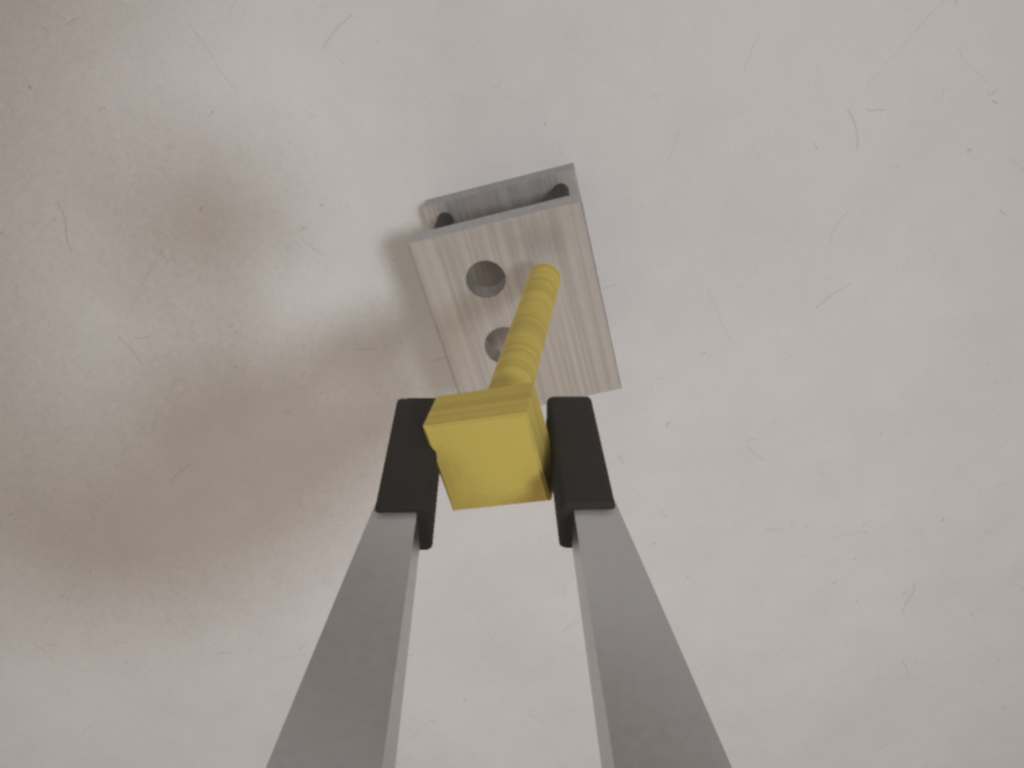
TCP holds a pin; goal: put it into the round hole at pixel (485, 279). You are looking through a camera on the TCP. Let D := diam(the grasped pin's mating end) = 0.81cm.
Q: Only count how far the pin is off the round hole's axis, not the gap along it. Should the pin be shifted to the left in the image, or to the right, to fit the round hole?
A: It should be shifted to the left.
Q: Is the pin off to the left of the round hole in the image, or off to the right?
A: It's off to the right.
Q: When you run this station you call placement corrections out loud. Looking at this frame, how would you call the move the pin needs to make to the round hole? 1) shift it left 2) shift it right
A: 1
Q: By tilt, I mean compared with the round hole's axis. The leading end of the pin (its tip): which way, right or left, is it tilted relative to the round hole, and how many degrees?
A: Right, 8°
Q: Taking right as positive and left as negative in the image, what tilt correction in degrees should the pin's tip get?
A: -8°
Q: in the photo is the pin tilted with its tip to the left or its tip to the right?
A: right
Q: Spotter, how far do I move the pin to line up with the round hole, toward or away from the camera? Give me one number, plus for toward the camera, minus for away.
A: -5.8 mm
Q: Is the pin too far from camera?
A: No
